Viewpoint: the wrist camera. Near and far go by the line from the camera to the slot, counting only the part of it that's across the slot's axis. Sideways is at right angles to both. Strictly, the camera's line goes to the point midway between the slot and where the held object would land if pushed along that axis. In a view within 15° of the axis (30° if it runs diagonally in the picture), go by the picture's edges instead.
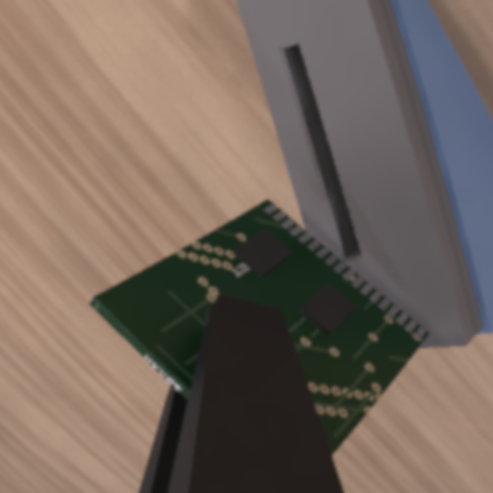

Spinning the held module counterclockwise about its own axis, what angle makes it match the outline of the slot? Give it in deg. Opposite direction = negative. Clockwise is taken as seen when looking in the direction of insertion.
-38.4

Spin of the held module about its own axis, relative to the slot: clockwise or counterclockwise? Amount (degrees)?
Counterclockwise, 38.4°

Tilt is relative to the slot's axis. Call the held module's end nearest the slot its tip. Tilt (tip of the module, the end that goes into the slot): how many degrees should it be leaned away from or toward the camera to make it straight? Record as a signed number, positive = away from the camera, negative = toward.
-10.0°

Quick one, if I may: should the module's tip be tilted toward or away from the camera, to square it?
Toward

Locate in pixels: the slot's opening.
(321, 154)

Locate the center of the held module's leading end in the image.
(345, 268)

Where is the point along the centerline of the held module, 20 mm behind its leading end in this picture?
(294, 313)

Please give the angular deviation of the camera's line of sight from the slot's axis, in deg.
38.6°

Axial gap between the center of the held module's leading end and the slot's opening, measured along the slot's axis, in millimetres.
3.4 mm

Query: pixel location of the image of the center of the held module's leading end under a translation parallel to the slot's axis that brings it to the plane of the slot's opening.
(356, 261)
